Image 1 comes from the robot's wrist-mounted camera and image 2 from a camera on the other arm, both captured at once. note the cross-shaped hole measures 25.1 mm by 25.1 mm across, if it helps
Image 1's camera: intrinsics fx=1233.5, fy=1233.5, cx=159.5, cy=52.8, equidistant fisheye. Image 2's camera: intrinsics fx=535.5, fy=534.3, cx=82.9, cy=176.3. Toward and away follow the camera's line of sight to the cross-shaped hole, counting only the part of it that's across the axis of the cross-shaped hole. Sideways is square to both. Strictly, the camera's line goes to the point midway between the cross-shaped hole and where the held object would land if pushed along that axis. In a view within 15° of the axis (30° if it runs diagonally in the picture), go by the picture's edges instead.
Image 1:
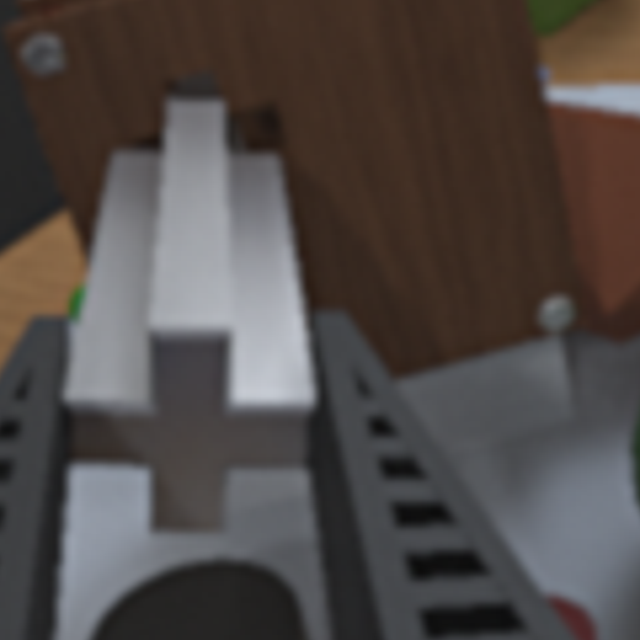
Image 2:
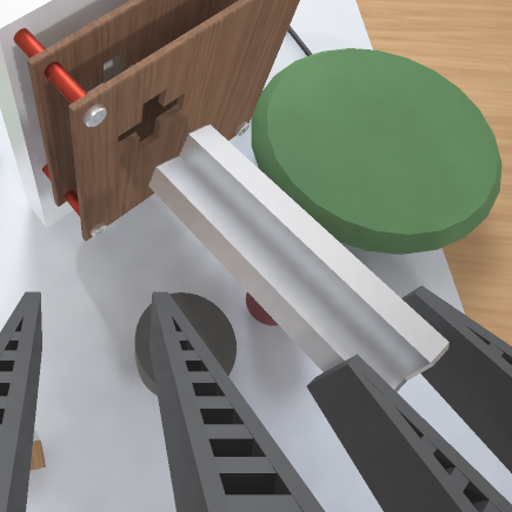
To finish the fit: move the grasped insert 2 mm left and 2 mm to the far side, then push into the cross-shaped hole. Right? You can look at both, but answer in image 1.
No. That move goes the wrong way. Tilt the grasped insert's rear end 3 degrees to the far side, pivoting on its tip. Roll it 17 degrees counterclockwise, as seen from its rear end. Shift the grasped insert 2 mm right and 2 mm to the far side. Then guide it straight in.
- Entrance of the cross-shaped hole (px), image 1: (209, 144)
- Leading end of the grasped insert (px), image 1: (195, 176)
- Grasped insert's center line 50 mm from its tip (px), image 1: (191, 331)
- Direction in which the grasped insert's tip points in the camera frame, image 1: [0.03, -0.27, 0.96]
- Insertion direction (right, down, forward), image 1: [0.01, -0.32, 0.95]
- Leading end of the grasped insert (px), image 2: (183, 158)
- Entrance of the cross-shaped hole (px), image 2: (151, 122)
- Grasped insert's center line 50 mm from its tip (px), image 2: (323, 296)
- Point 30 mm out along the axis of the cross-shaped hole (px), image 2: (221, 193)
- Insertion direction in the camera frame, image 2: [-0.59, -0.70, 0.40]
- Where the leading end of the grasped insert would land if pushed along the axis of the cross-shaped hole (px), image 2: (146, 121)
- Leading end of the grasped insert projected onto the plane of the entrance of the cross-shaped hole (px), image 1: (193, 136)
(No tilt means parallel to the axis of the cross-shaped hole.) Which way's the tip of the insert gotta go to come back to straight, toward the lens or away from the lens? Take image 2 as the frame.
Toward
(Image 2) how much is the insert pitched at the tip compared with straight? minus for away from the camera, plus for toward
-3°
